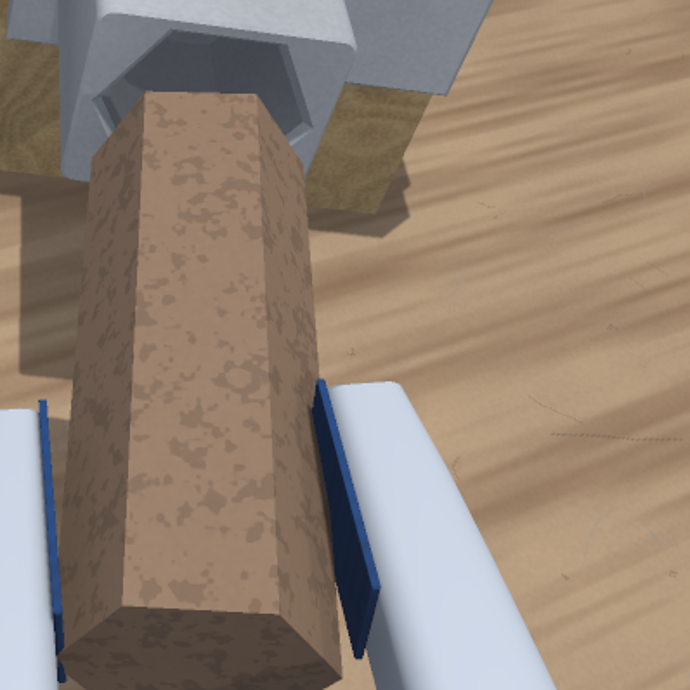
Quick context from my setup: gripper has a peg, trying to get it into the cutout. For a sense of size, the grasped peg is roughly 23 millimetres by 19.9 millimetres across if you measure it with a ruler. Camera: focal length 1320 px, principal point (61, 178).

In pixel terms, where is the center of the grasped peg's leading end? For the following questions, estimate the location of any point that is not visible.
(196, 161)
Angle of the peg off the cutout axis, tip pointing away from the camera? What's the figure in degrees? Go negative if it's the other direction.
-1
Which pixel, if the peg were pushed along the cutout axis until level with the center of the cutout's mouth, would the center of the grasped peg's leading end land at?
(190, 114)
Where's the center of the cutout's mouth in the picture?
(203, 114)
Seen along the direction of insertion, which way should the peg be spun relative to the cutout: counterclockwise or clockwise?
It should be spun clockwise.
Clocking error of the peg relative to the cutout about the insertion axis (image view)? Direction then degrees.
CCW 12 deg
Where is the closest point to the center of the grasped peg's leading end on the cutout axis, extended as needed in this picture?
(210, 161)
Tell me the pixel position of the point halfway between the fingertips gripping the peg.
(180, 427)
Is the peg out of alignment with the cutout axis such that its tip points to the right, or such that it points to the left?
right
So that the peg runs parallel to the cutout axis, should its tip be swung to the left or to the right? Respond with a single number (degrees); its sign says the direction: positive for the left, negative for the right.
5
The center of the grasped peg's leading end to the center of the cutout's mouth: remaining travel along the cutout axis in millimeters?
7.8 mm
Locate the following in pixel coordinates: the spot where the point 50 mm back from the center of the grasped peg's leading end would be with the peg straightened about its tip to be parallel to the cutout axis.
(250, 576)
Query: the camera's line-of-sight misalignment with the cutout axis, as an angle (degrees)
41 degrees
